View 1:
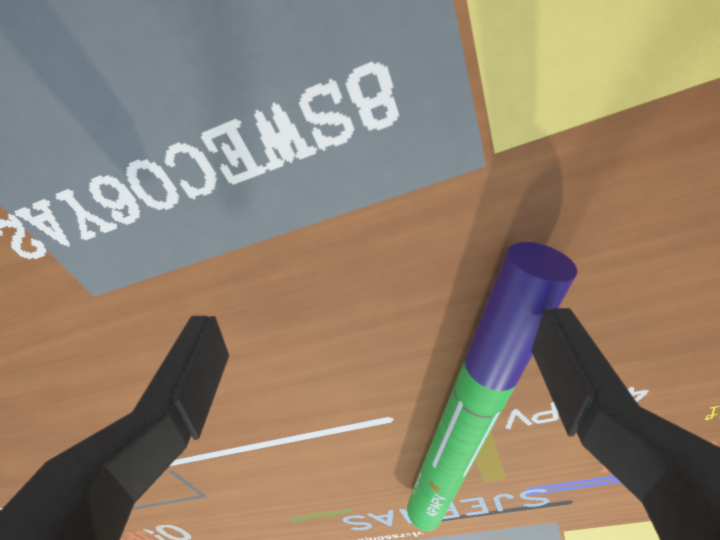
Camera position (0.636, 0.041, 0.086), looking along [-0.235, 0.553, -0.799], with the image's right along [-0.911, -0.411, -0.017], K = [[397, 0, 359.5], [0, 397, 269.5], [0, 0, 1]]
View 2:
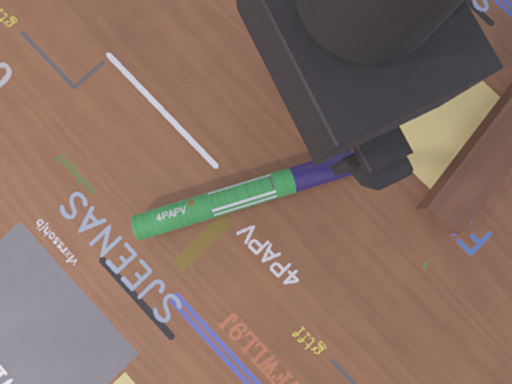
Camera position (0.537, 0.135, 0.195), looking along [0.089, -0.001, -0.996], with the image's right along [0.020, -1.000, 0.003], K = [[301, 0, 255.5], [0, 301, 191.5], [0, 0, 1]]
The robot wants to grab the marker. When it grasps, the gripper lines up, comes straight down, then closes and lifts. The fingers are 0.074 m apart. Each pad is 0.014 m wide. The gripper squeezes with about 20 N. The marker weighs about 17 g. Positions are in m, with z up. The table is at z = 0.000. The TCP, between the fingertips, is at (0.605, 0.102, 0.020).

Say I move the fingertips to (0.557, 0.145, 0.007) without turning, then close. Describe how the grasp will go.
It's held firmly, and lifts cleanly.

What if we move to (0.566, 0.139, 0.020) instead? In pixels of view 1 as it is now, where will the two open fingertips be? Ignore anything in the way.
(321, 446) and (561, 445)

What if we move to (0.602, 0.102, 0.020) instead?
(232, 338) and (544, 332)

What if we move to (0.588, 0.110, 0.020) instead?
(278, 374) and (568, 369)

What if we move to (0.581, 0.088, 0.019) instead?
(338, 325) and (659, 319)

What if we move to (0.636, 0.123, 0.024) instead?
(72, 362) and (376, 357)

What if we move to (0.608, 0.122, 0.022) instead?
(193, 384) and (478, 380)
